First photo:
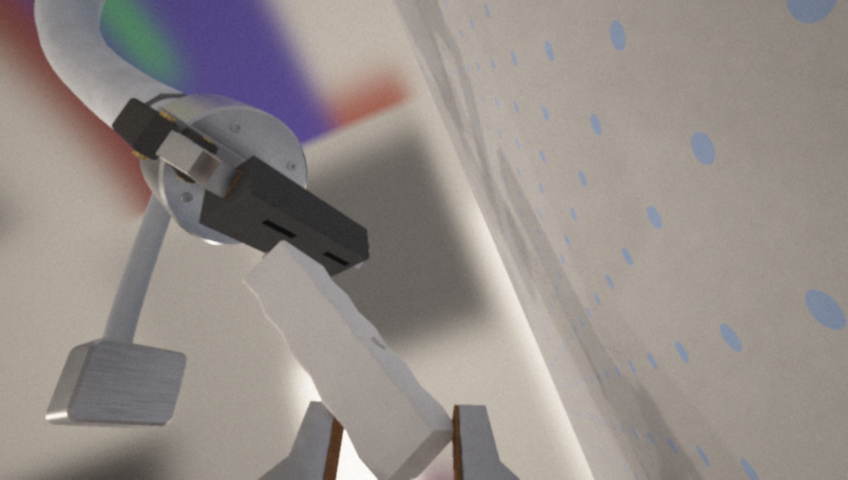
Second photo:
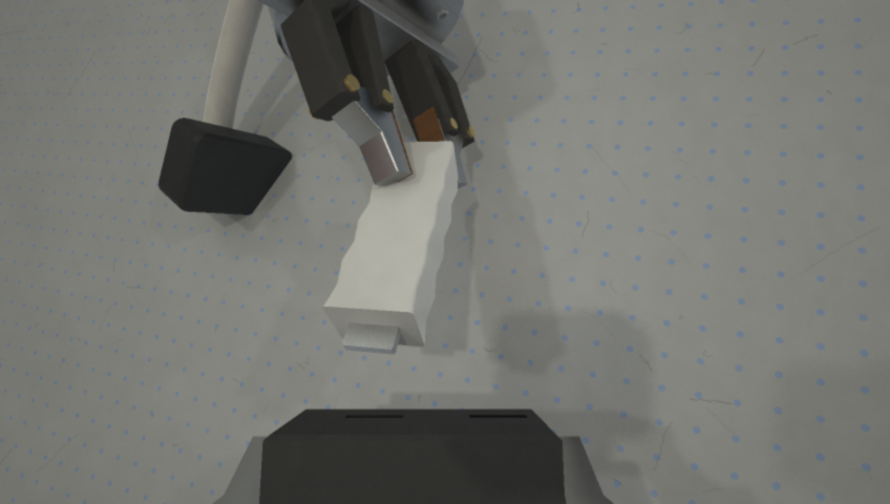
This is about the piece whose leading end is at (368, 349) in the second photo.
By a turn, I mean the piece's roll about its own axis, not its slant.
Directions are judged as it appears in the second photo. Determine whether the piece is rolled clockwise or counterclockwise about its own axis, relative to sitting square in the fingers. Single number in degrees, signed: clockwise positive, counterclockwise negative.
26

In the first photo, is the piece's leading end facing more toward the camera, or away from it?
Away
